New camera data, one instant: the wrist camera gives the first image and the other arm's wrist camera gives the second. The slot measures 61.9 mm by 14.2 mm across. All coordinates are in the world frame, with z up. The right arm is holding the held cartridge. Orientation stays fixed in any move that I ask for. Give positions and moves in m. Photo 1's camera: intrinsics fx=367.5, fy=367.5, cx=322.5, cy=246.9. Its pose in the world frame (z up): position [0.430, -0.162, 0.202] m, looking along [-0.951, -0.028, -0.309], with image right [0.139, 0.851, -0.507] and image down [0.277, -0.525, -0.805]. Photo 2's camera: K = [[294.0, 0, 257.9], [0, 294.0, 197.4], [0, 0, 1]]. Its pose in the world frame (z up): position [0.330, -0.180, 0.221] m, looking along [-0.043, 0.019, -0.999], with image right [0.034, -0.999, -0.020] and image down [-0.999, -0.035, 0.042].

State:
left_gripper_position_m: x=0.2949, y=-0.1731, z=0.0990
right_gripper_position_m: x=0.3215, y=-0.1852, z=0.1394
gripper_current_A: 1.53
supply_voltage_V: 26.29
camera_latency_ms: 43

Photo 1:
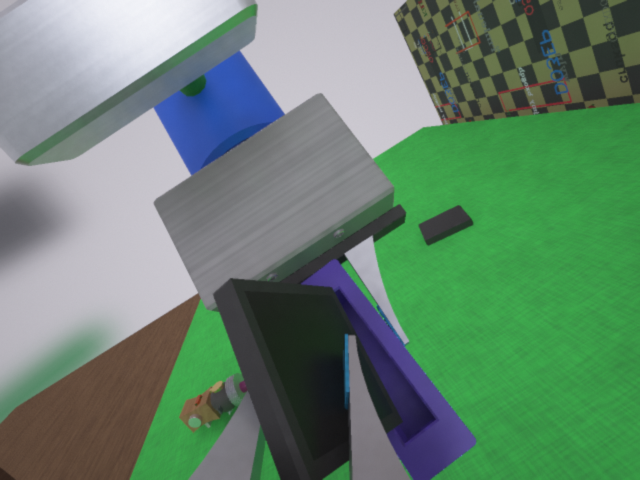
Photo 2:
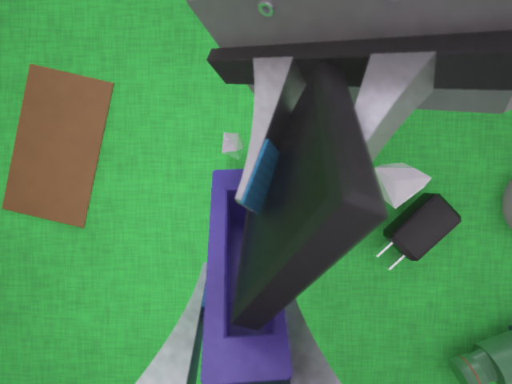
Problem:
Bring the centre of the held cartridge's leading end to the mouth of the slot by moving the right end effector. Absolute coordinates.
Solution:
x=0.3212, y=-0.1828, z=0.1348
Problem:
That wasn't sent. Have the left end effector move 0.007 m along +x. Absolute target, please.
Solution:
x=0.3019, y=-0.1731, z=0.0990
